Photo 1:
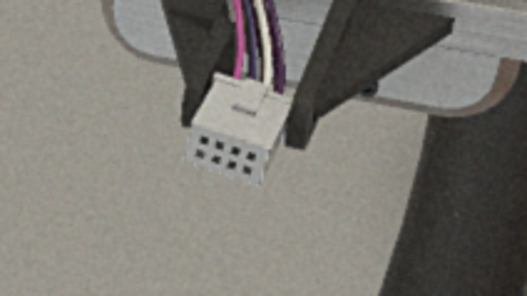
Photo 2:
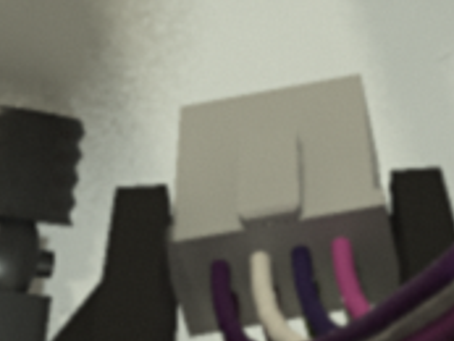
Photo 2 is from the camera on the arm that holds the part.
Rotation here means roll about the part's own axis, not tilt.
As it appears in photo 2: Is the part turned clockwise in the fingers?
no

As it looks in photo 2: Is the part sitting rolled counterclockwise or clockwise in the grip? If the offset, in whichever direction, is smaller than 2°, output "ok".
counterclockwise

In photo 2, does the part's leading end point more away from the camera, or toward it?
away

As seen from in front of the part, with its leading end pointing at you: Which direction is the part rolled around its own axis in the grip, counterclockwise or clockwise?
clockwise
